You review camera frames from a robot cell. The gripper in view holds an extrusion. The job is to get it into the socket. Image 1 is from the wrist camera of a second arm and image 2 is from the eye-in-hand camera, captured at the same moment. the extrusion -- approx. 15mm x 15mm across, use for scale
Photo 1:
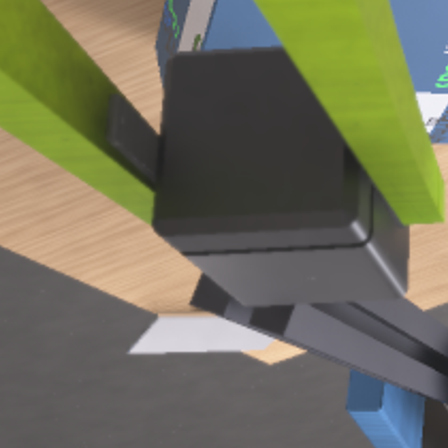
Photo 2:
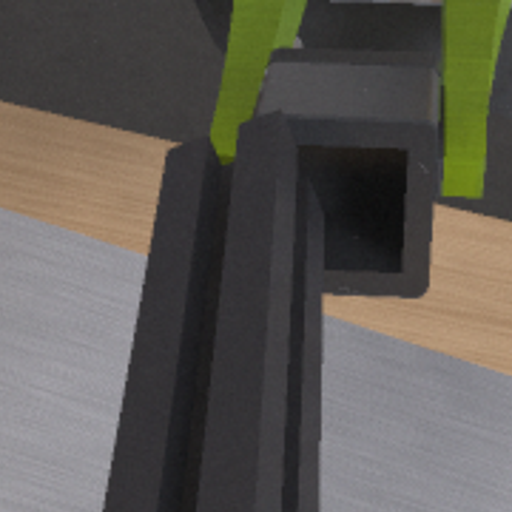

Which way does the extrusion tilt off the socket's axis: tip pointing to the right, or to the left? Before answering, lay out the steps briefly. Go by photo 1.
Tip at (254, 271)
50 mm back along its center line: (361, 327)
If it were straight, that would be at (346, 356)
The difference has a component of 13.5 px to the right
At about 5.28 px/mm, that's 13.5 / 5.28 = 2.6 mm
Its rear end leans asin(2.6 / 50) = 3° that way, so its tip points to the left
Answer: Left
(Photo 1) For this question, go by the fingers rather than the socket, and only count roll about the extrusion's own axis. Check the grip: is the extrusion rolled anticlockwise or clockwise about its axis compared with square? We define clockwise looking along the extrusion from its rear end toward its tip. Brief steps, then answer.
Across its tip, its midline runs from (235, 320) to (273, 222)
Square in the fingers, that would run from (252, 322) to (257, 220)
So it's rolled about 20° anticlockwise
Answer: Anticlockwise
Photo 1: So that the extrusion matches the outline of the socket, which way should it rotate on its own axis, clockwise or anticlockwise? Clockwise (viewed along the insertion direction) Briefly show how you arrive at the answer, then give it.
Across its tip, its midline runs from (235, 320) to (273, 222)
Matched to the socket, that would run from (254, 322) to (255, 220)
So it's rolled about 21° anticlockwise
Answer: Clockwise
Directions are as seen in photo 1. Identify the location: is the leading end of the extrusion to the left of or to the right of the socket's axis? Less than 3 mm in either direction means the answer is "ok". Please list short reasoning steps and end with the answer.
Tip at (254, 271), socket at (326, 223)
Gap along the axis ≈ 4.9 mm
Pushed straight in, it lands at (242, 259)
Its miss has a component of 80.3 px to the left
Scale that way ≈ 7.09 px/mm
Offset = 80.3 / 7.09 = 11.3 mm
Answer: Left
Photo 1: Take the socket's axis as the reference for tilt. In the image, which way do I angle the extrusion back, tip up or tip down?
Tip up
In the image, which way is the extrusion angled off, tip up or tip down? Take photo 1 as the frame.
Tip down
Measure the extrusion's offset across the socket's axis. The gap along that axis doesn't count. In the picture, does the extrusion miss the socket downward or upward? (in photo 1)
It misses downward in the picture.
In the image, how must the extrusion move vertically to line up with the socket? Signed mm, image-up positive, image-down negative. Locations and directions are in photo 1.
+5.3 mm
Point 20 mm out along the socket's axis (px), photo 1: (361, 269)
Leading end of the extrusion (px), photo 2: (247, 184)
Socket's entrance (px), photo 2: (341, 210)
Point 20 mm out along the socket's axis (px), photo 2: (331, 274)
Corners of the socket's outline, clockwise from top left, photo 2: (277, 144), (408, 149), (401, 273), (277, 268)
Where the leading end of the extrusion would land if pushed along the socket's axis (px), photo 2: (251, 169)
